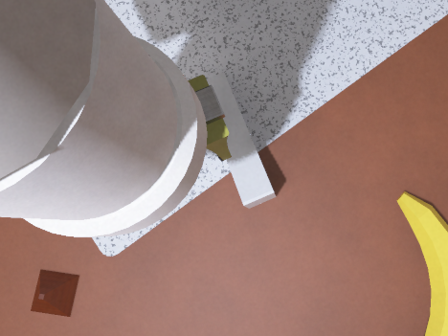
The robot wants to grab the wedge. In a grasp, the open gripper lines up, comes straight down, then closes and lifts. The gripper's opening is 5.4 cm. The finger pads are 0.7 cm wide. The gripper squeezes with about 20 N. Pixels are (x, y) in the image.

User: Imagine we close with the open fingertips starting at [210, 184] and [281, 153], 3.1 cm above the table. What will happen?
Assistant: It's held firmly, and lifts cleanly.
